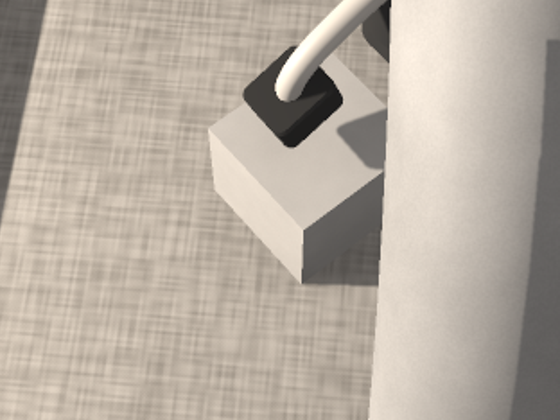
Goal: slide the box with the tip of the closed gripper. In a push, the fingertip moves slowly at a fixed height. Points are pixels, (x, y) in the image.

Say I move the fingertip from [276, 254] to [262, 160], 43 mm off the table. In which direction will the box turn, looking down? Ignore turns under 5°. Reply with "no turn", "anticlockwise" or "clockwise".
clockwise

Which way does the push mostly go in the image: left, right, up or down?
up
